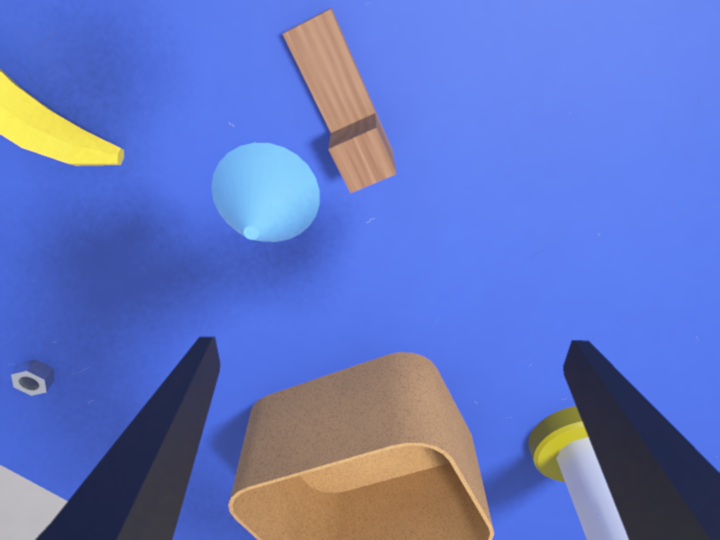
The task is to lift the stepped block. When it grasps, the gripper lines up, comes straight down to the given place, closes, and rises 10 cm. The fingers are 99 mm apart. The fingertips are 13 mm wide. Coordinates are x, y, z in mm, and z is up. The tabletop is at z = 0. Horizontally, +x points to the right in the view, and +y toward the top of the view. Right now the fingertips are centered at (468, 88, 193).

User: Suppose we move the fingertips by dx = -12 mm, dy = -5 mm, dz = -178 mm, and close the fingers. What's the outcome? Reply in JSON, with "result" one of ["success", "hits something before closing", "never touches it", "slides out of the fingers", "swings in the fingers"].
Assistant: {"result": "success"}
